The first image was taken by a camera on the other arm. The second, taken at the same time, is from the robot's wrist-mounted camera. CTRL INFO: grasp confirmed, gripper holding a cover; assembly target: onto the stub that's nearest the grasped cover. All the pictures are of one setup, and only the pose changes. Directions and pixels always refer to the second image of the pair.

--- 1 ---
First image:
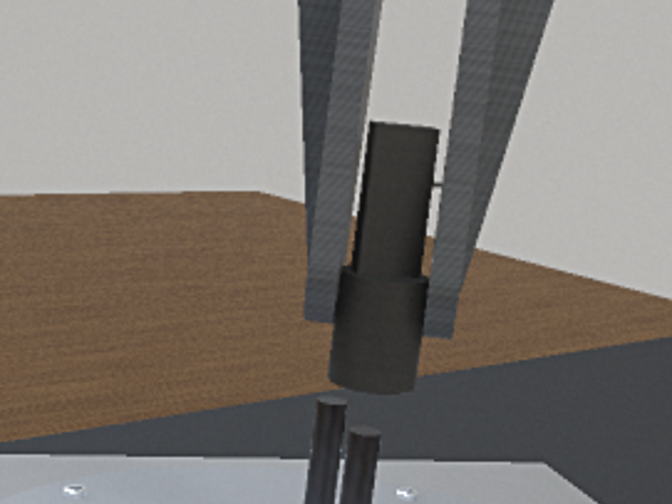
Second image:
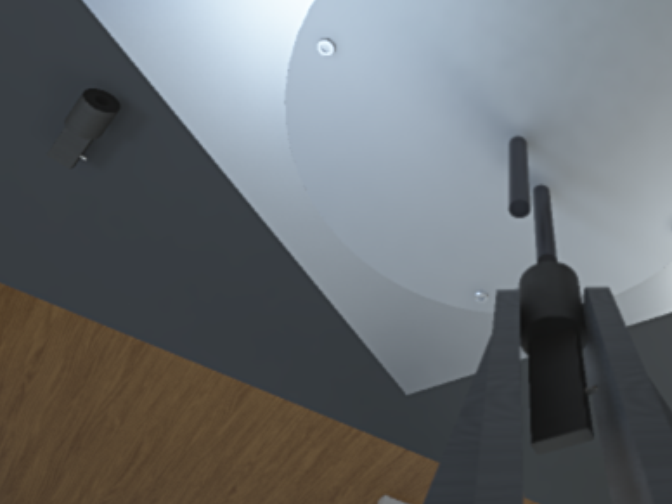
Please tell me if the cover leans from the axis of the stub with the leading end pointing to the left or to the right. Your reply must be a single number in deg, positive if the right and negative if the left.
0.1

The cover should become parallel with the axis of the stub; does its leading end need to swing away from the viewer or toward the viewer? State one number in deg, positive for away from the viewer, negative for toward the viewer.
0.0
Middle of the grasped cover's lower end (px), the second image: [548, 283]

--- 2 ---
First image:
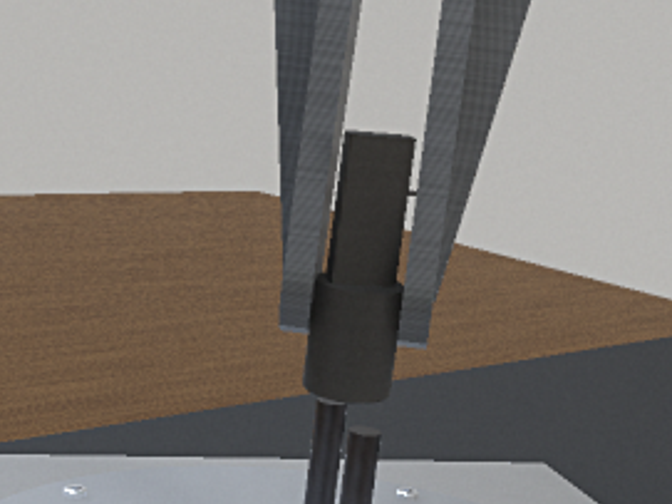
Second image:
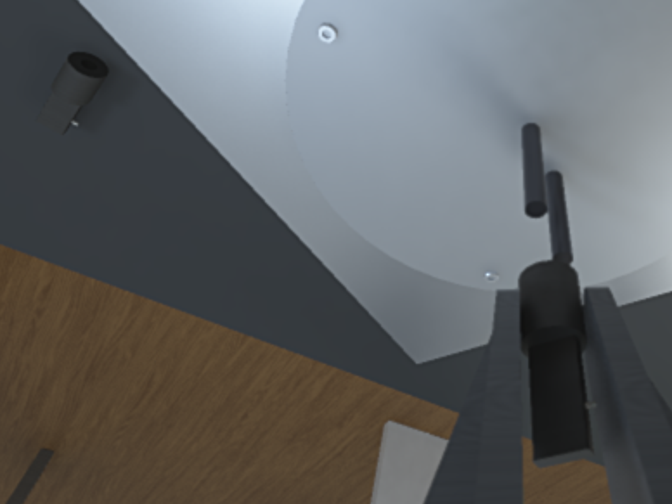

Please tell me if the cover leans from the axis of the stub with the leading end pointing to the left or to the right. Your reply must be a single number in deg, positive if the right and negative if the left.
-0.2

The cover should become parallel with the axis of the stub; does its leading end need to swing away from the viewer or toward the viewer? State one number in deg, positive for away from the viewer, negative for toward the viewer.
3.2
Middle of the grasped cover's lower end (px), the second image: [548, 279]

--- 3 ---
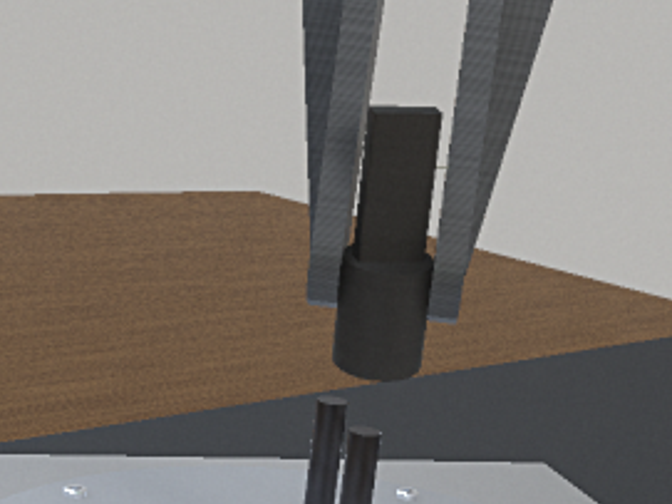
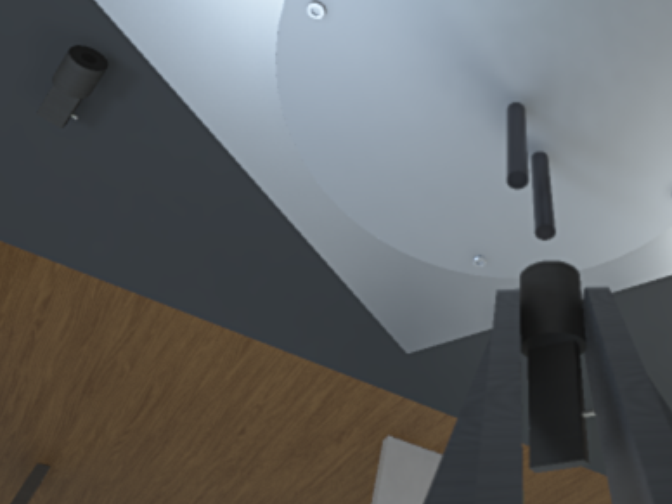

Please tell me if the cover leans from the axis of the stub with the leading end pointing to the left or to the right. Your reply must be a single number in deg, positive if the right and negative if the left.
1.4

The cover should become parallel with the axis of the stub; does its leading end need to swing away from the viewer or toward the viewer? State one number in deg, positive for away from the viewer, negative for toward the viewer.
11.3
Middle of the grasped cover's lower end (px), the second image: [549, 276]
